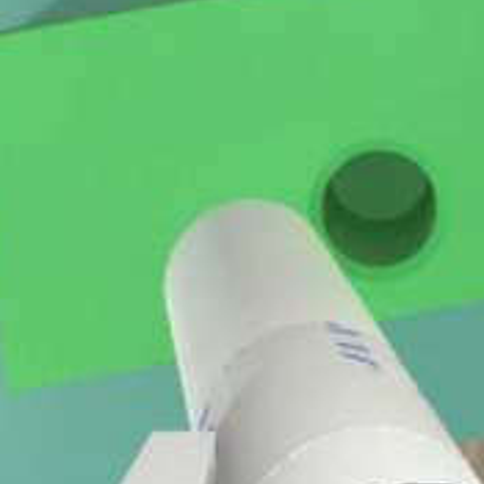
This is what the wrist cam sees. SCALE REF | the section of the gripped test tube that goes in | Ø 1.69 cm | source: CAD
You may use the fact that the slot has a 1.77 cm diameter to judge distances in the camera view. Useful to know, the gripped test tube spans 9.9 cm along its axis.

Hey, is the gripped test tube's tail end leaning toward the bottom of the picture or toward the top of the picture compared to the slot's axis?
down

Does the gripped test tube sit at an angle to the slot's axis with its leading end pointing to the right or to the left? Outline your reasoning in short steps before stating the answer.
Leading end at (247, 280)
50 mm back along its center line: (313, 440)
If it were straight, that would be at (194, 420)
The difference has a component of 118.2 px to the right
At about 13.66 px/mm, that's 118.2 / 13.66 = 8.7 mm
Its tail end leans asin(8.7 / 50) = 10° that way, so its leading end points to the left
So: left

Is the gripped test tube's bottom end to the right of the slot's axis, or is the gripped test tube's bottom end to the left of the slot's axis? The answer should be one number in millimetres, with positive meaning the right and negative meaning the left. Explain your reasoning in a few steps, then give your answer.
Leading end at (247, 280), slot at (379, 210)
Gap along the axis ≈ 80.6 mm
Pushed straight in, it lands at (289, 170)
Its miss has a component of 90.6 px to the left
Scale that way ≈ 6.65 px/mm
Offset = 90.6 / 6.65 = 13.6 mm
So: -13.6

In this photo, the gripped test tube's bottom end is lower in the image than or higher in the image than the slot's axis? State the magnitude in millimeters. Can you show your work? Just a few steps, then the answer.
Leading end at (247, 280), slot at (379, 210)
Gap along the axis ≈ 80.6 mm
Pushed straight in, it lands at (289, 170)
Its miss has a component of 41.6 px toward the top of the picture
Scale that way ≈ 6.69 px/mm
Offset = 41.6 / 6.69 = 6.2 mm
So: higher, 6.2 mm
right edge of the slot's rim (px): (437, 210)
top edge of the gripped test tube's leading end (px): (248, 206)
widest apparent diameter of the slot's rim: 118 px
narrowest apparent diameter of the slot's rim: 116 px
